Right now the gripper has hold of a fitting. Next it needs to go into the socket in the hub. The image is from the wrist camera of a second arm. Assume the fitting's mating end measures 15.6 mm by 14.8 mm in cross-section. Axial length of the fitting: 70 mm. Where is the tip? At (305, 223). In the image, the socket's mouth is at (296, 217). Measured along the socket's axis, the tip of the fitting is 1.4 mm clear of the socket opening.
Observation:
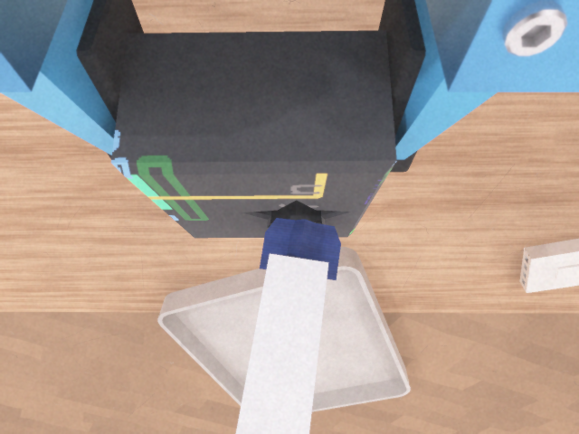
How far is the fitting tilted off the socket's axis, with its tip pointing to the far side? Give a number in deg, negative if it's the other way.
-7
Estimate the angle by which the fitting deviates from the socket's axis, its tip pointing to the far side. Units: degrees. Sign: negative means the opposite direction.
-7
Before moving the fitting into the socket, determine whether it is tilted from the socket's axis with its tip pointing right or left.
right
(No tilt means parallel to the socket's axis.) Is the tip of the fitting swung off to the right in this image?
Yes.
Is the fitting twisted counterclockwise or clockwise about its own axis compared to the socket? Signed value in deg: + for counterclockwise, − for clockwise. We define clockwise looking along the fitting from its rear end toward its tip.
1
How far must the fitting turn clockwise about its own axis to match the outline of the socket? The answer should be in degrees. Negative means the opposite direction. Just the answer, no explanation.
1
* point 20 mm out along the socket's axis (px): (297, 314)
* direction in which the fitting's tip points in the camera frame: [0.15, -0.98, 0.14]
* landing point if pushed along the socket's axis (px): (305, 217)
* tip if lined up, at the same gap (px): (296, 223)
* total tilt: 11°
